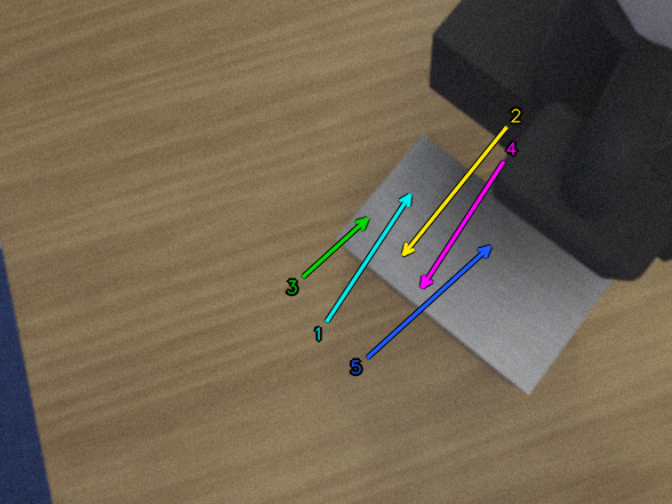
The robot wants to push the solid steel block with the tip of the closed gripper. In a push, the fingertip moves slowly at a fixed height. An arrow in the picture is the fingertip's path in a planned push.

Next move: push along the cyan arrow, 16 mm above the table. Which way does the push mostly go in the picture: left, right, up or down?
up

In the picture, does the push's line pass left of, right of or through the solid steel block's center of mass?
Left of it

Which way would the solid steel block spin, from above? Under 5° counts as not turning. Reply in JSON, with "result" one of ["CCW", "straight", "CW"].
{"result": "CW"}
